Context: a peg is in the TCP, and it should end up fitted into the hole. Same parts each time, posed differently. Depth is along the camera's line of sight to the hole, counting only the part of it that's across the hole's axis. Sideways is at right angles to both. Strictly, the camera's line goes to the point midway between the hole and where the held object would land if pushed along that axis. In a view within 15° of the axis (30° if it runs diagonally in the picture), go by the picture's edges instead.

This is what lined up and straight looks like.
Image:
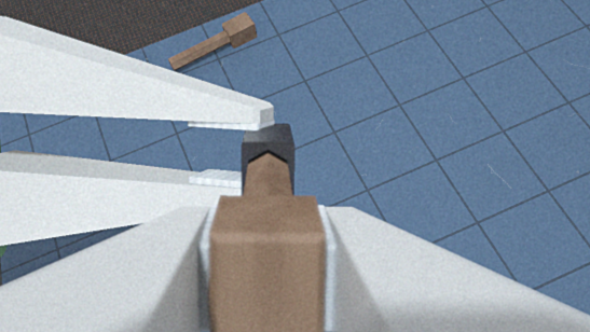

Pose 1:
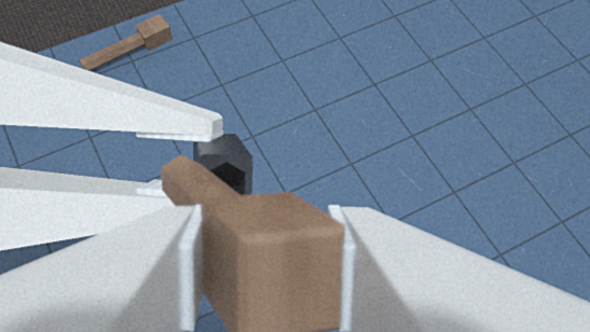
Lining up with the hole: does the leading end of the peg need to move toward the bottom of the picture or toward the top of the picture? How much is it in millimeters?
4 mm down
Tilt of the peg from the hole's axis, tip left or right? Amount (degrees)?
10.6° left
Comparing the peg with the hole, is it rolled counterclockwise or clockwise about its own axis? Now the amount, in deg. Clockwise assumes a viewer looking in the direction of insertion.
1.5° counterclockwise
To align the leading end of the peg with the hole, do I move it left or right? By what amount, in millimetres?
11 mm right
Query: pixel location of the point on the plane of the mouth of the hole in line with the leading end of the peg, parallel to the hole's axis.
(180, 170)

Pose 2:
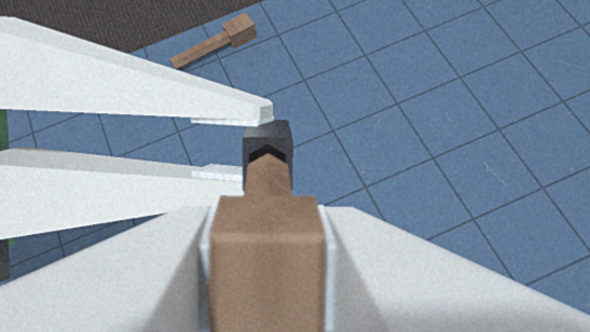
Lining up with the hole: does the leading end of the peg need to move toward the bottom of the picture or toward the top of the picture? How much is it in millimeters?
0 mm
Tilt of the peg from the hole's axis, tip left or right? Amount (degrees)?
0.0°
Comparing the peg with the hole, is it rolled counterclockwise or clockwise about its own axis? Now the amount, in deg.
0.0°
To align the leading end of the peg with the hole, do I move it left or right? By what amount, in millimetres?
0 mm
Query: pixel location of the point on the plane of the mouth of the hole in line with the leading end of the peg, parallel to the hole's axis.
(268, 164)

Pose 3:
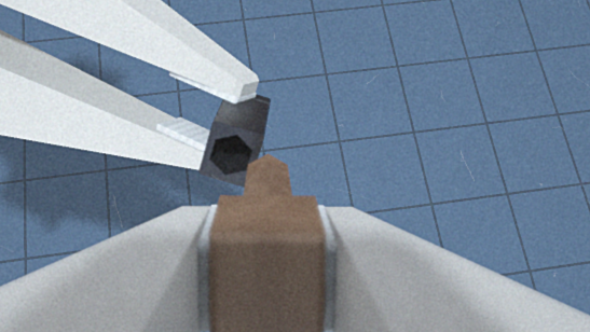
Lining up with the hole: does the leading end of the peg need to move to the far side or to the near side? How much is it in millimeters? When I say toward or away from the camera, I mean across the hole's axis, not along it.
1 mm to the near side
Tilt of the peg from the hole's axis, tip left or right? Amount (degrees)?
0.7° left
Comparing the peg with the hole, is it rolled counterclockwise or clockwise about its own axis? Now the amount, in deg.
16.6° counterclockwise
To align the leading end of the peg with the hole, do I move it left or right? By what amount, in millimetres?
10 mm left
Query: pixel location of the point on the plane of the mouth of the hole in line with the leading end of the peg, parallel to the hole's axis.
(269, 166)

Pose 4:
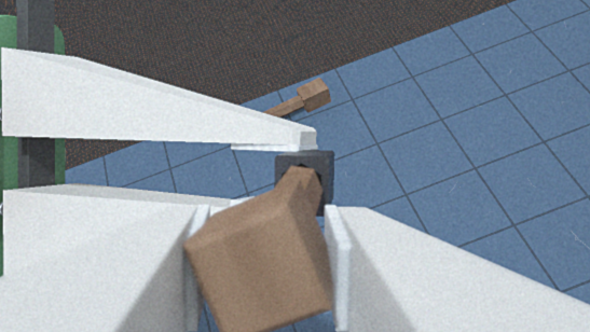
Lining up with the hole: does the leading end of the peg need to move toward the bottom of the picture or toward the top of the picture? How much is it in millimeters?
0 mm
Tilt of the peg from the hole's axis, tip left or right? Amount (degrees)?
0.5° left
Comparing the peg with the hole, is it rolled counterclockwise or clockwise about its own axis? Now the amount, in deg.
23.4° counterclockwise
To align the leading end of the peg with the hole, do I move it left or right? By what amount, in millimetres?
0 mm
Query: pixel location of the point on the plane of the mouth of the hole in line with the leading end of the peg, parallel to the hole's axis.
(300, 185)

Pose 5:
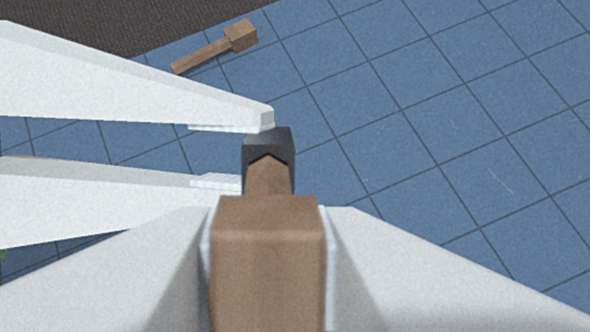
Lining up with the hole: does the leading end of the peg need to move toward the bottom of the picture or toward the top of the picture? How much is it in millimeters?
0 mm
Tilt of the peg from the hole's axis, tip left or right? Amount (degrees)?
0.1° left
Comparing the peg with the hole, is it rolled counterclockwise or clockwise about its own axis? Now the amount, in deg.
0.0°
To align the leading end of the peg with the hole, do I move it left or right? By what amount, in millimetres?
0 mm
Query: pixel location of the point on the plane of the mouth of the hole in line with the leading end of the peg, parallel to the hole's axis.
(268, 174)

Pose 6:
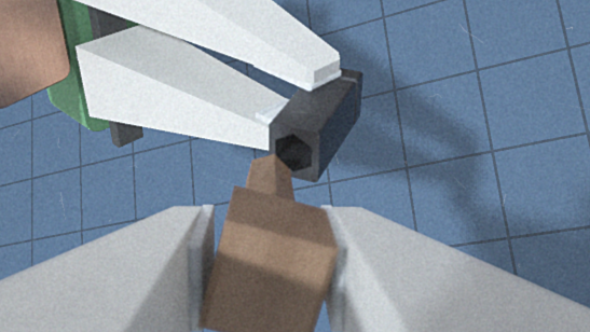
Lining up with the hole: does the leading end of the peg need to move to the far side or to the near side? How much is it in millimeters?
4 mm to the near side
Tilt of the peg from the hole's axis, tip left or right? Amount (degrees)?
7.6° left
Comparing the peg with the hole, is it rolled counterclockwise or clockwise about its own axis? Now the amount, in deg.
11.3° clockwise
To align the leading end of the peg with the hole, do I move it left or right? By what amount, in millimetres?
2 mm right
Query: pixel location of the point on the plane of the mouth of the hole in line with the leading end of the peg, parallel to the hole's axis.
(281, 158)

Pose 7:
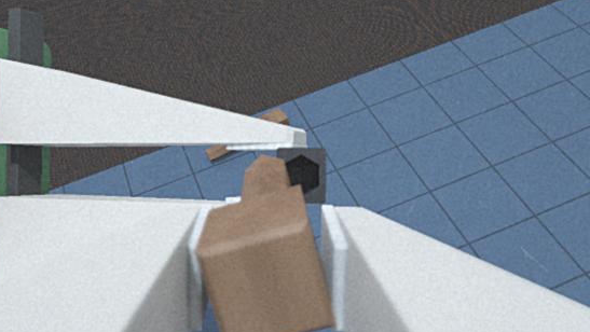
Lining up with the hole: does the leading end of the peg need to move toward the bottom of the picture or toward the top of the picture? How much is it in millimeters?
0 mm
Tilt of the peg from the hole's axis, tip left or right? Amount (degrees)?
2.8° left
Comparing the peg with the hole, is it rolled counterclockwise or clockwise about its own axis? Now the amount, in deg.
16.1° counterclockwise
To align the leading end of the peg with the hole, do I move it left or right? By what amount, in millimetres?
8 mm right
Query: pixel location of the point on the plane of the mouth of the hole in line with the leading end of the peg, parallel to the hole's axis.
(270, 175)
